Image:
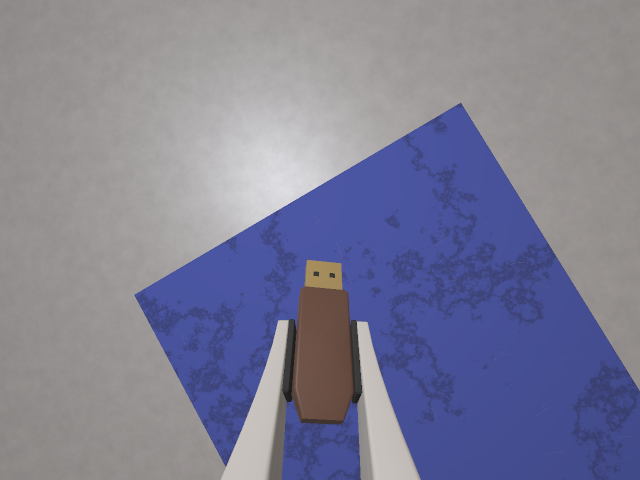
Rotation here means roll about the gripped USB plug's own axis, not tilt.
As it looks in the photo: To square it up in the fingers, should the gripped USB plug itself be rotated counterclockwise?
Yes
